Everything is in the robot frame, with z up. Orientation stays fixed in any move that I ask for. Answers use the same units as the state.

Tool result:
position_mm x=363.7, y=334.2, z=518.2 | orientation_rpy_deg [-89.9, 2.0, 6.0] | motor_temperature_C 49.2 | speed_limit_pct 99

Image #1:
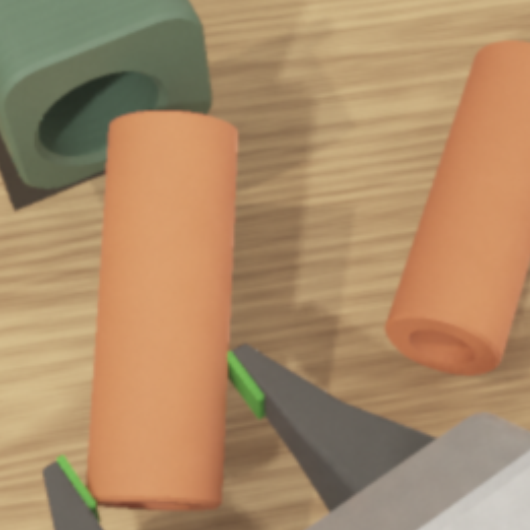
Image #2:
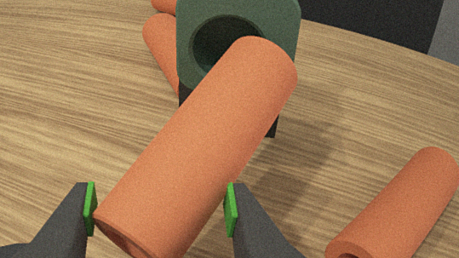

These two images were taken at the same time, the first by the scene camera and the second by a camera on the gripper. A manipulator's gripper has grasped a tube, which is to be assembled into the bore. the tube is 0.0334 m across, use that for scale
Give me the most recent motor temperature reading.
49.2 C
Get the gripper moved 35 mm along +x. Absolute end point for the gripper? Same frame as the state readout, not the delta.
x=398.7, y=334.2, z=518.2
